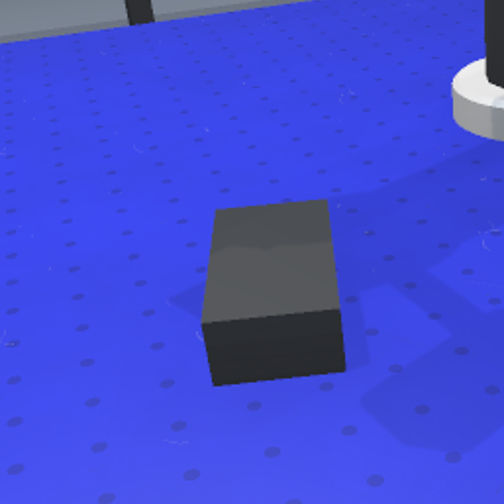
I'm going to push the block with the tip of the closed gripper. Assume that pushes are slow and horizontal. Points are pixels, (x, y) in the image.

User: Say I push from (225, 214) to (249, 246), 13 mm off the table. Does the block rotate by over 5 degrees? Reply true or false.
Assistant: false
